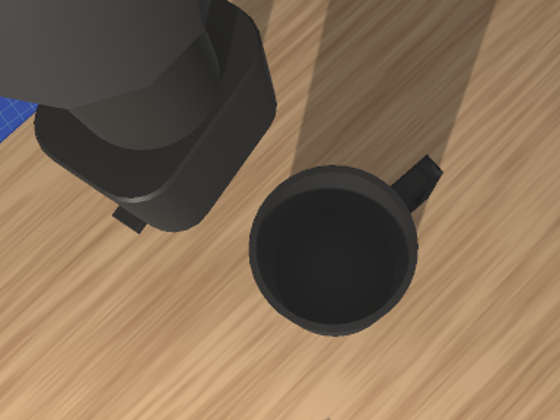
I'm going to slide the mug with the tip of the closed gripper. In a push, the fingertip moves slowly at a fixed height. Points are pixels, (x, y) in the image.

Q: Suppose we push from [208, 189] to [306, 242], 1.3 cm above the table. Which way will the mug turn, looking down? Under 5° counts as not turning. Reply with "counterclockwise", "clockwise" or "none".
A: none
